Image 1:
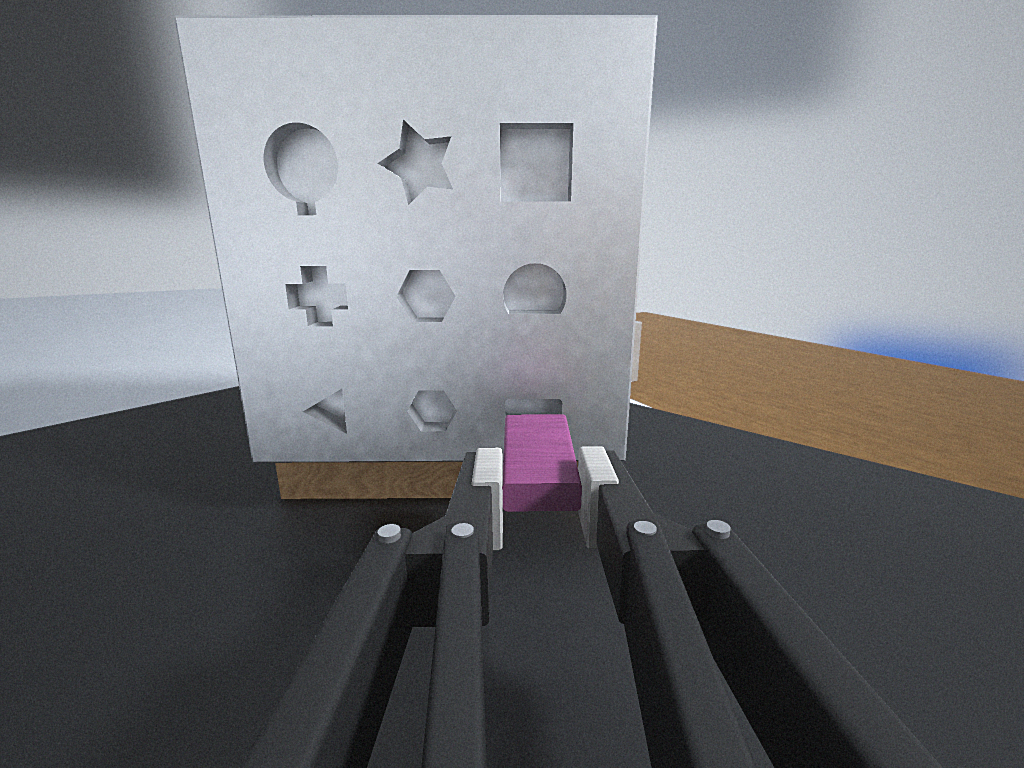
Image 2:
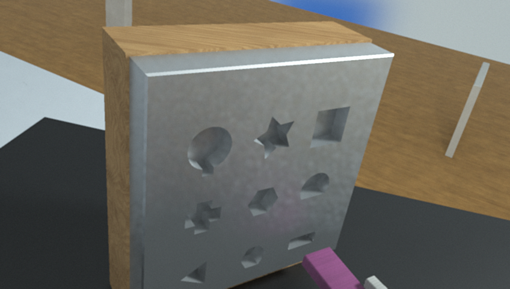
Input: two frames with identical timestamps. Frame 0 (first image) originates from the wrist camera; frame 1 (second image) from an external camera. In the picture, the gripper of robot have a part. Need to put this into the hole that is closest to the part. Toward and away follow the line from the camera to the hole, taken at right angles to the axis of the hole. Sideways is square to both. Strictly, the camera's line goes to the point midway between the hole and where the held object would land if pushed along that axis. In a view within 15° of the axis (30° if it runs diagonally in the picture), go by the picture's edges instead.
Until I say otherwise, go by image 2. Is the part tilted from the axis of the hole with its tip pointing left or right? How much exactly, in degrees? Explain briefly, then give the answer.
Tip at [315, 255]
20 mm back along its center line: [333, 277]
If it were straight, that would be at [334, 276]
The difference has a component of 1.9 px left
At about 1.55 px/mm, that's 1.9 / 1.55 = 1.2 mm
Its back end leans asin(1.2 / 20) = 3° that way, so its tip points right
Final answer: 3 deg right

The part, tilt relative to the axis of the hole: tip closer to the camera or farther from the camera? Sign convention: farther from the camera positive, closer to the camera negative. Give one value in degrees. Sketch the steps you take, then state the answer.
Tip at [315, 255]
20 mm back along its center line: [333, 277]
If it were straight, that would be at [334, 276]
The difference has a component of 0.8 px farther from the camera
At about 0.73 px/mm, that's 0.8 / 0.73 = 1.1 mm
Its back end leans asin(1.1 / 20) = 3° that way, so its tip points closer to the camera
Final answer: -3

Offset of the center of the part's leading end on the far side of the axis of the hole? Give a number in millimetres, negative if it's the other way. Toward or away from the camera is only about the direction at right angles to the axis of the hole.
0.1

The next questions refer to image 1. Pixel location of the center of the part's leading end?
[535, 426]

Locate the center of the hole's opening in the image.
[533, 410]

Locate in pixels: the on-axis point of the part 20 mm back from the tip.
[538, 453]

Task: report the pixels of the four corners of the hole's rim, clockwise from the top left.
[504, 399], [562, 398], [561, 421], [505, 422]

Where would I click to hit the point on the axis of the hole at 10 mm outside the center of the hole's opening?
[534, 419]

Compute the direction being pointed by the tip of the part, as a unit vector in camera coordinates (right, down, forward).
[0.00, -0.37, 0.93]

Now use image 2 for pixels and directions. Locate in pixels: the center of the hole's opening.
[301, 240]

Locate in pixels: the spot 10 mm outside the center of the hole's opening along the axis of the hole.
[310, 249]

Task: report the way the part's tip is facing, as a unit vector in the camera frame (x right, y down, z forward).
[-0.49, -0.56, 0.67]

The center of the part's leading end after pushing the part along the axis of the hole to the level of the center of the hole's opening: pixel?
[301, 240]

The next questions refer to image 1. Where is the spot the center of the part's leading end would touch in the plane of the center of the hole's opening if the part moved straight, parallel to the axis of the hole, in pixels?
[533, 410]

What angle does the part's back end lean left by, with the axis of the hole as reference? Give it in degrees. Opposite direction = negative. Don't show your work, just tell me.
1
